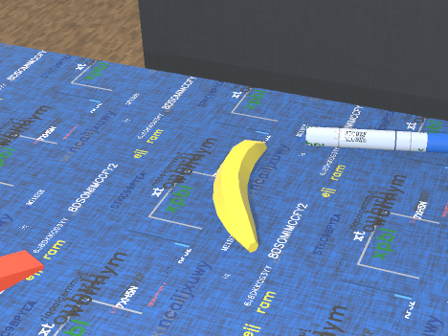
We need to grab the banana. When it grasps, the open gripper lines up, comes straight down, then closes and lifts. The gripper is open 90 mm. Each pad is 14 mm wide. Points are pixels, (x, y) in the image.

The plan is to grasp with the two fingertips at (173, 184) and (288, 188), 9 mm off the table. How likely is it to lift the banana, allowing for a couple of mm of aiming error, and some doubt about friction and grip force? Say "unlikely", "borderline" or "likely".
likely
